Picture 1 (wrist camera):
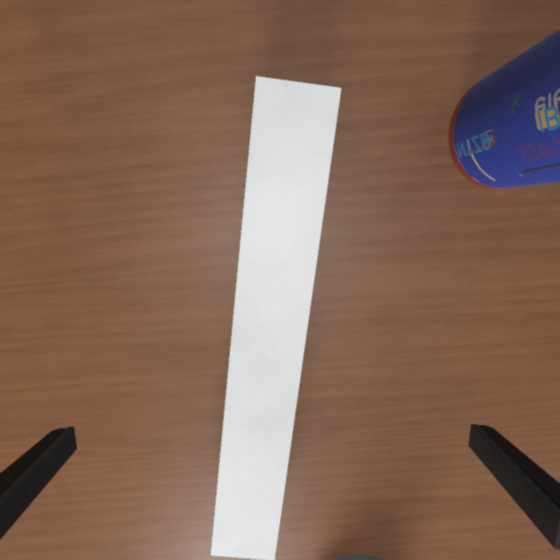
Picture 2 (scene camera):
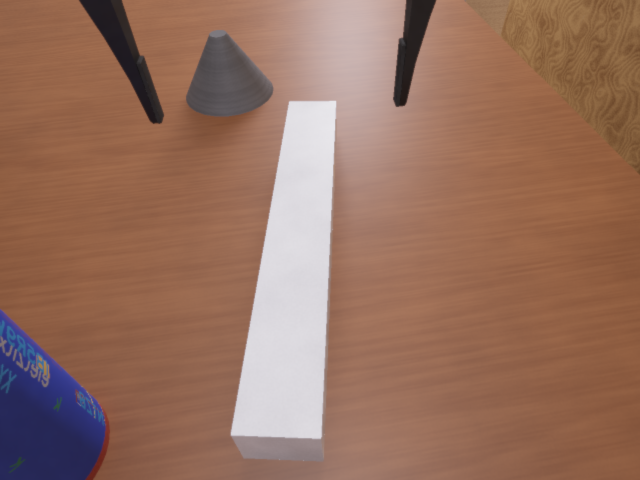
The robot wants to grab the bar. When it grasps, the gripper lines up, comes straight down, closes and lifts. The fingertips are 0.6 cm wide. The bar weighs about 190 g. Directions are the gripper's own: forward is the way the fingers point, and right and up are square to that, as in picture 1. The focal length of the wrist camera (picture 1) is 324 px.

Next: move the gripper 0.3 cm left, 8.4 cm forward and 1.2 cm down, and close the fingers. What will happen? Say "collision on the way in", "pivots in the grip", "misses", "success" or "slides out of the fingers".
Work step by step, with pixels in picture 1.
Open fingertips: [175, 344] and [360, 343]
Their height above the table: 1.5 cm
Way in: clear.
The fingers overlap it by 1.4 cm from their tips.
Width at the pads: 3.3 cm
Once gripped, the pads press on it about 5° from head-on.
Weight: about 190 g
Center of mass: [267, 343], 0.1 cm horizontally from the middle of where it's gripped
The pads can hold that.
Answer: success
